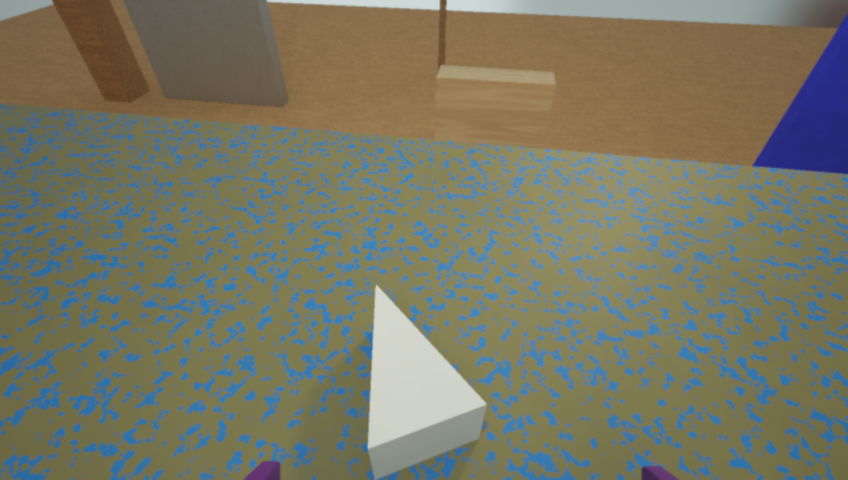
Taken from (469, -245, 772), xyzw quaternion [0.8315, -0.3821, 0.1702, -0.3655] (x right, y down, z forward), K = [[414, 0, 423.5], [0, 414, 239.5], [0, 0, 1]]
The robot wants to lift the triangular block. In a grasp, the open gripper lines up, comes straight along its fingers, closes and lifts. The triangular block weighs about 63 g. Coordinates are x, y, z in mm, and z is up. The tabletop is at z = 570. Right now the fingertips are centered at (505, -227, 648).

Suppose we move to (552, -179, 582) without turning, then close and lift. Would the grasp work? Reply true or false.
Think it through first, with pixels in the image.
Open fingertips: (332, 375) and (528, 378)
Their height above the table: 12 mm
Way in: clear.
The fingers overlap it by 40 mm from their tips.
Width at the pads: 49 mm
Once gripped, the pads press on it head-on.
Weight: about 63 g
Center of mass: (409, 388)
The pads can hold that.
Answer: true

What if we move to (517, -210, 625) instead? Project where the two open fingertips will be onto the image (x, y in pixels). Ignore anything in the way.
(293, 436) and (579, 439)

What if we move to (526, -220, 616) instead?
(337, 443) and (609, 447)

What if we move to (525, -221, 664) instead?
(312, 379) and (663, 383)

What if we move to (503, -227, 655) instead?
(267, 472) and (648, 476)

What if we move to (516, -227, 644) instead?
(313, 449) and (649, 453)

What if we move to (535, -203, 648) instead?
(311, 352) and (600, 355)
